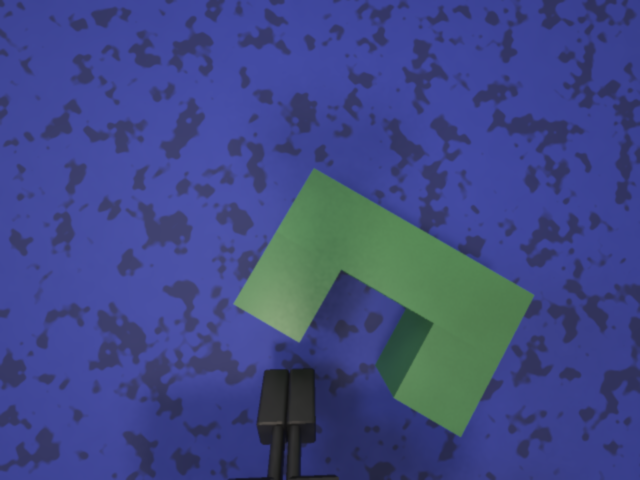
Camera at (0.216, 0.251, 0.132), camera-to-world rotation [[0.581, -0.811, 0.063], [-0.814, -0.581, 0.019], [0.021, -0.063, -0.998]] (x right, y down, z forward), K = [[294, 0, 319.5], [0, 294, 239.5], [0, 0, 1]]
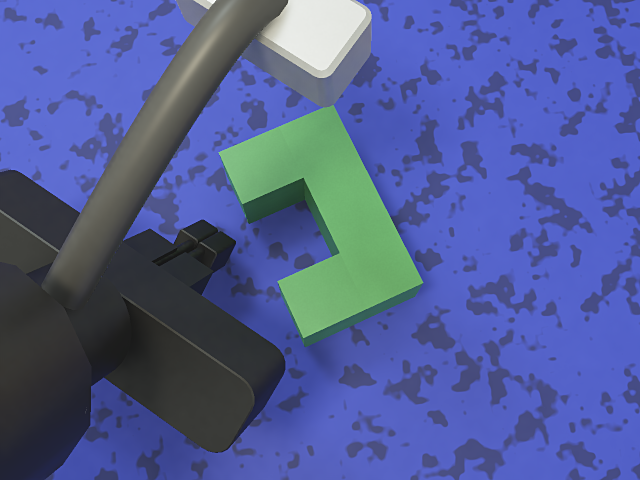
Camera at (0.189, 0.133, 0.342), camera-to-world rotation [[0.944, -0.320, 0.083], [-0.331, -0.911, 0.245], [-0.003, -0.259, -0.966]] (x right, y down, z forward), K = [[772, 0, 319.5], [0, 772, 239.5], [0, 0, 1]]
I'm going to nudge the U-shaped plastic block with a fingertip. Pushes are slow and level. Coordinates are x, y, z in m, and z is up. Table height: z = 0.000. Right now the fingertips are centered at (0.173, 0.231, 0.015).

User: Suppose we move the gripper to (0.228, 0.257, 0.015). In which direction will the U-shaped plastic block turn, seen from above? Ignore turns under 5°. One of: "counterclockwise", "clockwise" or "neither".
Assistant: clockwise
